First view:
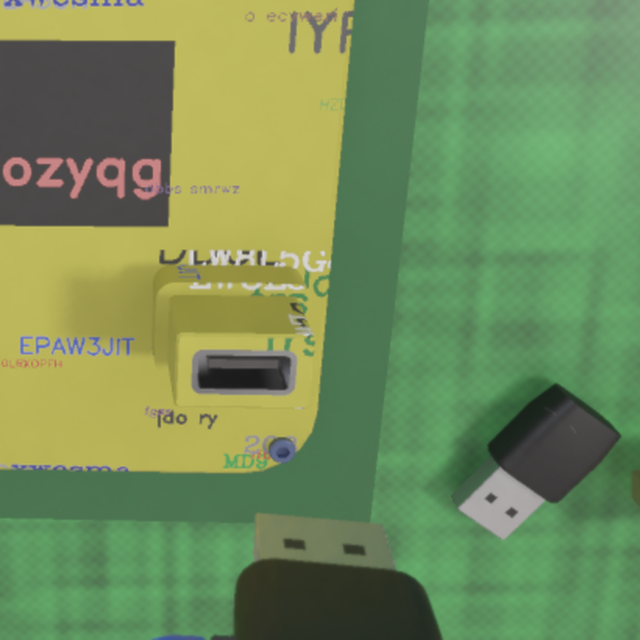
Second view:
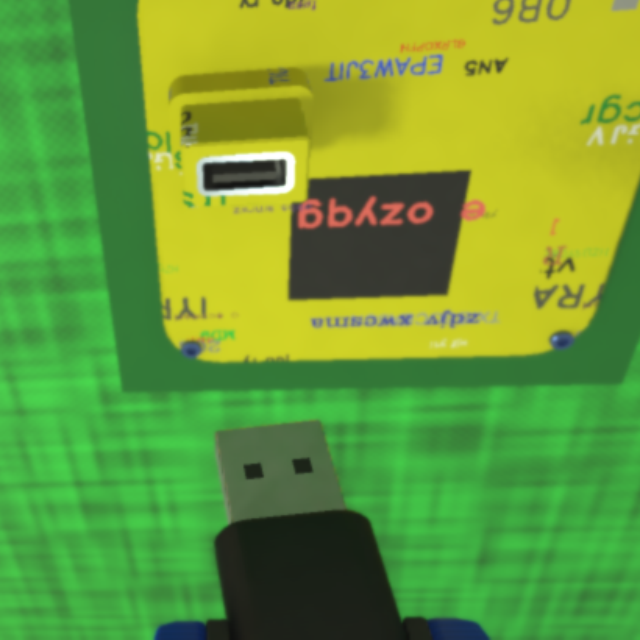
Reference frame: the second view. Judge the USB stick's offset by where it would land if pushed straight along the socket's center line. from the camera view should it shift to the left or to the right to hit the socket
to the right
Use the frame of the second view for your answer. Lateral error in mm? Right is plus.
-0.9 mm
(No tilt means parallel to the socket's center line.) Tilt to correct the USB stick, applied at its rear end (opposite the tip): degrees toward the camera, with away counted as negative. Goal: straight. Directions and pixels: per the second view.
9°
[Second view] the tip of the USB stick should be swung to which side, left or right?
right
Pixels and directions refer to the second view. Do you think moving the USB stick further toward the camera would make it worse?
No
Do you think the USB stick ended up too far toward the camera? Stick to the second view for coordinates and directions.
No
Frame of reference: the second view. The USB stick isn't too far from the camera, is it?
Yes, it is.
